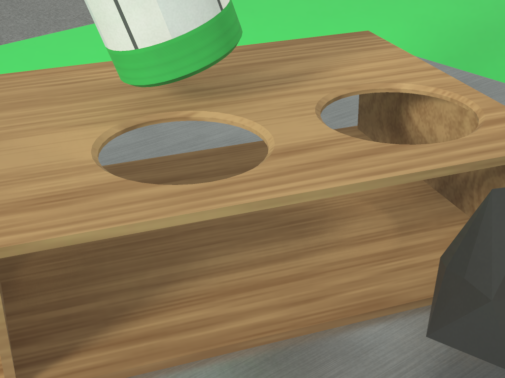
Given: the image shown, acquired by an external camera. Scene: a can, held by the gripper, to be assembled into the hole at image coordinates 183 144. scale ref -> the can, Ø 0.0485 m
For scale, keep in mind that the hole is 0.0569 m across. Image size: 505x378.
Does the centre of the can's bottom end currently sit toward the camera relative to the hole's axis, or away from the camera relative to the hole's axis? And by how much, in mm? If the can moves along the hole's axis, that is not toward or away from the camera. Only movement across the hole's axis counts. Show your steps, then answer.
Bottom at (182, 57), hole at (183, 144)
Gap along the axis ≈ 16.7 mm
Pushed straight in, it lands at (184, 99)
Its miss has a component of 44.4 px away from the camera
Scale that way ≈ 1.05 px/mm
Offset = 44.4 / 1.05 = 42.3 mm
Final answer: 42.3 mm away
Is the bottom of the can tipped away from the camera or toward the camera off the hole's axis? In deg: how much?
2° away
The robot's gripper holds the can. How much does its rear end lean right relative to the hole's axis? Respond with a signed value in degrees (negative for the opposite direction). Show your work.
Bottom at (182, 57)
20 mm back along its center line: (162, 7)
If it were straight, that would be at (179, 3)
The difference has a component of 17.5 px left
At about 2.8 px/mm, that's 17.5 / 2.8 = 6.2 mm
Its rear end leans asin(6.2 / 20) = 18° that way, so its bottom points right
Final answer: -18
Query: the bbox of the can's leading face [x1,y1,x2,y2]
[126, 29, 239, 87]
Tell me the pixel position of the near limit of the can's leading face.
(184, 78)
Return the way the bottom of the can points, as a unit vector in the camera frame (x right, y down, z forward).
[0.32, 0.81, 0.49]
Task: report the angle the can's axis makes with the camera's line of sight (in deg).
71
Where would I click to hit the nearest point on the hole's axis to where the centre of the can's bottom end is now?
(180, 96)
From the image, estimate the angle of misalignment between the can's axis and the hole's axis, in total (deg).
18
